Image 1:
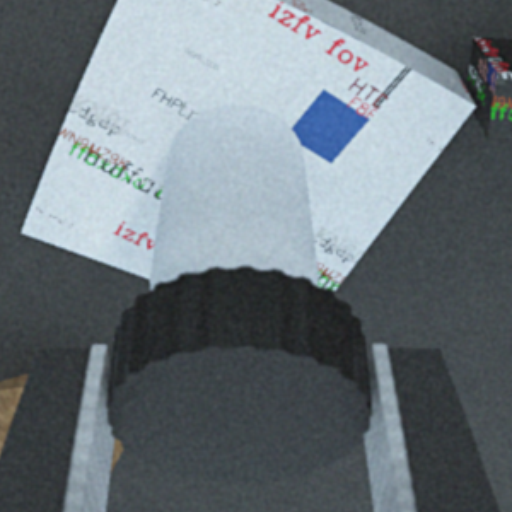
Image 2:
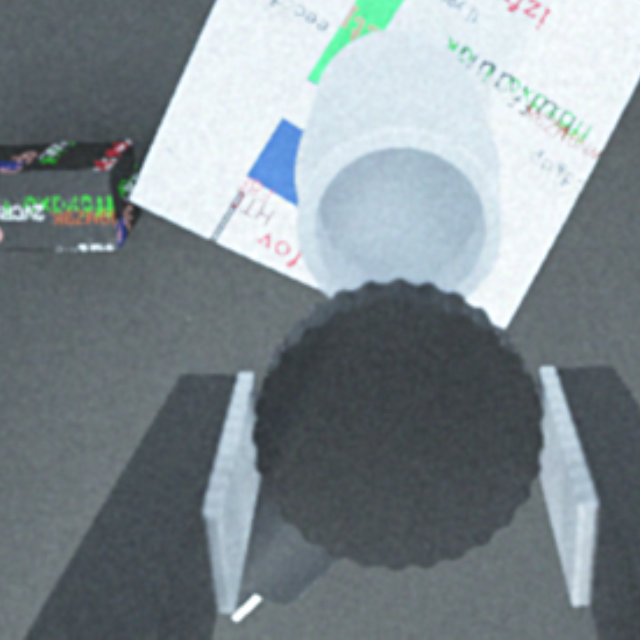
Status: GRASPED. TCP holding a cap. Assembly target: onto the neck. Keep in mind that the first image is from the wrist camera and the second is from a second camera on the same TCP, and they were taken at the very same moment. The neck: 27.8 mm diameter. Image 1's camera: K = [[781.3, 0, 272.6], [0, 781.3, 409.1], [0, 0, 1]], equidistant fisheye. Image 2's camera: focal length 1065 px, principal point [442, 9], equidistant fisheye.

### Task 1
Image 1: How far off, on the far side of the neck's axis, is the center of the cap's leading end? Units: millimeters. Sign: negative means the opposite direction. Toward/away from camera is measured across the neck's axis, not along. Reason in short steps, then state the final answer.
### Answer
Image 1: leading end at [239, 349], neck at [233, 374]
Image 2: leading end at [397, 409], neck at [400, 229]
Let g be the gap along the axis, d the offset away from image 1's camera, and s the offset to the right in image 1
s ≈ 0.9 mm
In image 1 it looks -3.4 mm out along the axis: 0.71 g + 0.7 d = -3.4
In image 2 it looks 22.8 mm out along the axis: 0.34 g - 0.94 d - 0.02 s = 22.8
Solving: g = 14.1 mm, d = -19.2 mm
Final answer: -19.2
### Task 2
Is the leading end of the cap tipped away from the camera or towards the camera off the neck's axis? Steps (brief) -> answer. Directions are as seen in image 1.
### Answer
If it were straight, the cap would be seen about 44° from end-on
It's seen about 54° from end-on
Its rear end leans 54 - 44 = 10° away from the camera, so its leading end points towards the camera
Final answer: Towards
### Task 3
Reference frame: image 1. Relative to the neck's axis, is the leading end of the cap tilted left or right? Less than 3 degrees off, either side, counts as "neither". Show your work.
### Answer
Leading end at [239, 349]
10 mm back along its center line: [239, 412]
If it were straight, that would be at [239, 404]
The difference has a component of 0.8 px left
At about 7.82 px/mm, that's 0.8 / 7.82 = 0.1 mm
Its rear end leans asin(0.1 / 10) = 1° that way, so its leading end points right
Final answer: neither
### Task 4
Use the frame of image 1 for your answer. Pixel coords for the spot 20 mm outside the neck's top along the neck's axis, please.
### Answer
[233, 470]
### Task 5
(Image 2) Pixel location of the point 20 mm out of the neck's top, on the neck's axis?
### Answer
[402, 288]
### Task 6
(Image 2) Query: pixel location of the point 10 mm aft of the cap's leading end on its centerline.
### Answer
[398, 436]
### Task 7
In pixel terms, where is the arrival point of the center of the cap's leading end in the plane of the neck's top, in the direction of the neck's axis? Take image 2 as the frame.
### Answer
[395, 359]
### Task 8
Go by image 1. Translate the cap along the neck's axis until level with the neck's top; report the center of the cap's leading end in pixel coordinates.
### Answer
[239, 284]
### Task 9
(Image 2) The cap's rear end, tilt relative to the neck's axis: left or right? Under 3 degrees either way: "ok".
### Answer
ok
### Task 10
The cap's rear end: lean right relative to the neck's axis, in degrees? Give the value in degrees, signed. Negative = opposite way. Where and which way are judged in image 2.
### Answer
1
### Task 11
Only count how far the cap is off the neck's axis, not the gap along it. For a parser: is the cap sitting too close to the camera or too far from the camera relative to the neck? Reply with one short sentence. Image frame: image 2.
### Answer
It is too far from the camera.
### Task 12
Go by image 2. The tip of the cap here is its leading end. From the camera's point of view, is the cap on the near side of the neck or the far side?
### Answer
The far side.
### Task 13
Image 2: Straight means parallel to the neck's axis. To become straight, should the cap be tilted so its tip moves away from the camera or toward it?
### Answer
It should be tilted so its tip moves toward the camera.
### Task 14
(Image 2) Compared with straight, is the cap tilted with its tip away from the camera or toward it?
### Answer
It's tilted with its tip away from the camera.
